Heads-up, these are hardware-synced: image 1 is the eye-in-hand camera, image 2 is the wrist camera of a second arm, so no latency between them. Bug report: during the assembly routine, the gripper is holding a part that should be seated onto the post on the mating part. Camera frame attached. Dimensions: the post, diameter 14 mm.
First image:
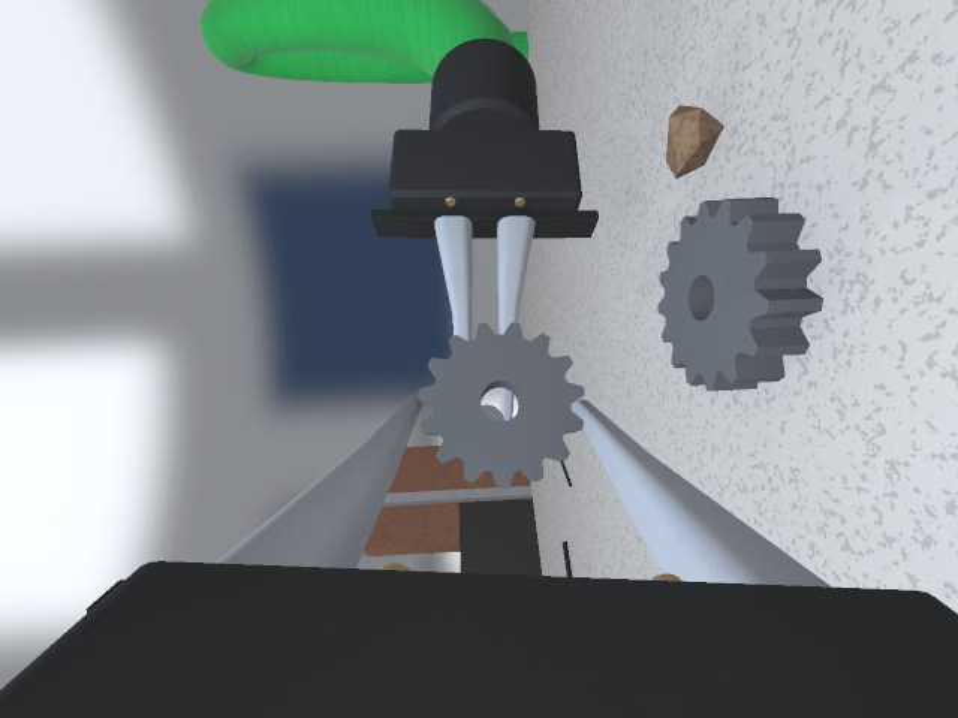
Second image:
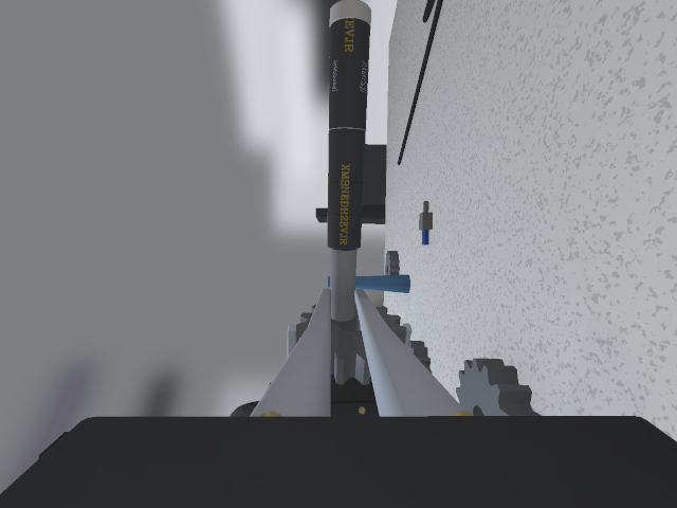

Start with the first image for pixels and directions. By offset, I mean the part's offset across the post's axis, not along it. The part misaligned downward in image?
No
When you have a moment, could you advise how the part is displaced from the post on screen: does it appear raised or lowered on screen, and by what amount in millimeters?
Raised, 6 mm
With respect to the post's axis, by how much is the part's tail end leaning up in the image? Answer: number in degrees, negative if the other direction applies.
-4
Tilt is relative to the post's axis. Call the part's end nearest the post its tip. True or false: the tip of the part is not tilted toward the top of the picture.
False
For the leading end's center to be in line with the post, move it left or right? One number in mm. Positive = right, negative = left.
-5
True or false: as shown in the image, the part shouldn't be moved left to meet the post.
False
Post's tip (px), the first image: (486, 422)
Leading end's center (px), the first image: (499, 406)
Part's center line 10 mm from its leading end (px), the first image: (500, 402)
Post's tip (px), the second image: (341, 315)
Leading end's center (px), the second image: (351, 324)
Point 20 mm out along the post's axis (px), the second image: (341, 346)
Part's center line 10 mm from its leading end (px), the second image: (350, 339)
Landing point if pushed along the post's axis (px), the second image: (351, 320)
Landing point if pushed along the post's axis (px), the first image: (499, 407)
